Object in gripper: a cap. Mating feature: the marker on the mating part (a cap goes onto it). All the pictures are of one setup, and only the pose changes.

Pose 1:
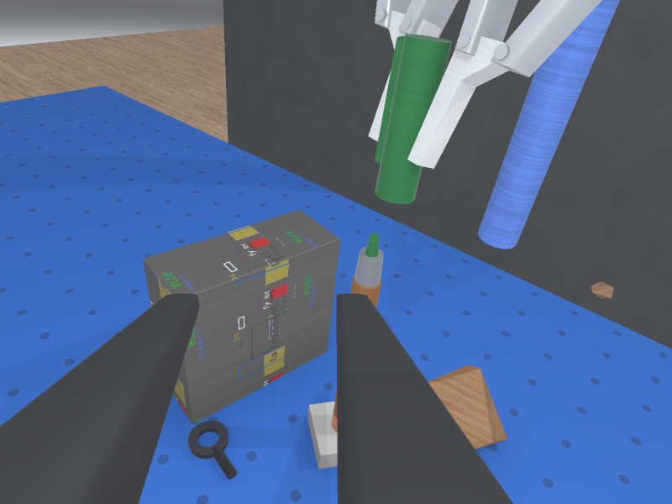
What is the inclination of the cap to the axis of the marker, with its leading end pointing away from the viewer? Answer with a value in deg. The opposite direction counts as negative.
-4

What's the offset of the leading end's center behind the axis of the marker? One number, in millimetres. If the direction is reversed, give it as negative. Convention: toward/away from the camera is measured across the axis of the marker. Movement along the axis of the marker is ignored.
-2.0

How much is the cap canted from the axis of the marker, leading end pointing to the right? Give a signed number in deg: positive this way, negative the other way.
-1
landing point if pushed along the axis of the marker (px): (386, 239)
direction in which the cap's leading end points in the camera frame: [-0.13, 0.85, 0.51]

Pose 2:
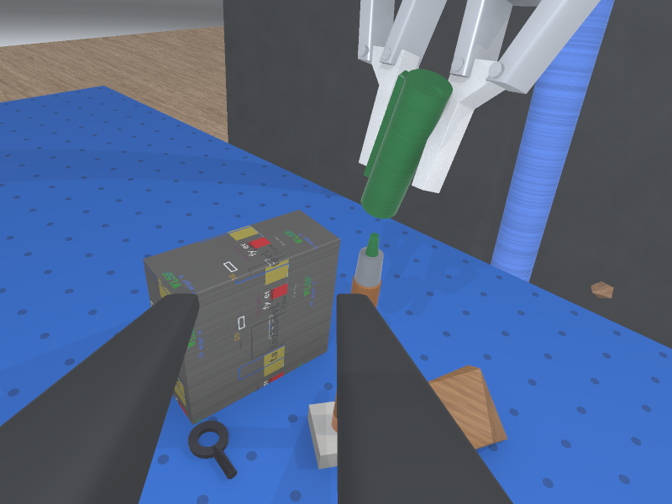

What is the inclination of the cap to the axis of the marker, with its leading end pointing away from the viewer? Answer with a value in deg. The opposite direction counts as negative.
15

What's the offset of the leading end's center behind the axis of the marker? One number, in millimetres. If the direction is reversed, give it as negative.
3.9

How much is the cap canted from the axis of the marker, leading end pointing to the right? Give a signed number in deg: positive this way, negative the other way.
-10
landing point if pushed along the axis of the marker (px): (374, 230)
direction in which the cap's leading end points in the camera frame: [-0.21, 0.61, 0.76]

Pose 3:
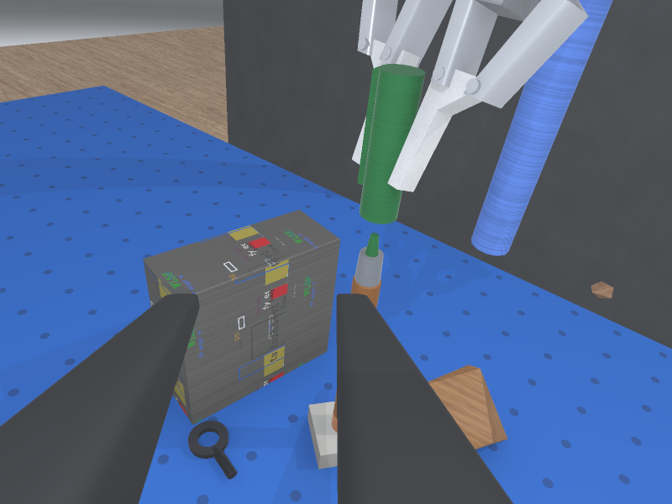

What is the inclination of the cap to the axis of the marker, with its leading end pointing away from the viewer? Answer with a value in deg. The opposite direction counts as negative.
0

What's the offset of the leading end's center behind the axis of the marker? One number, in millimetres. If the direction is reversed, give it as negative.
0.0

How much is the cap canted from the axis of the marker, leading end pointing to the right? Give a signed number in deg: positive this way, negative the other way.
0
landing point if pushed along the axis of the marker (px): (374, 235)
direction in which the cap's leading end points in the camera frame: [-0.09, 0.82, 0.57]
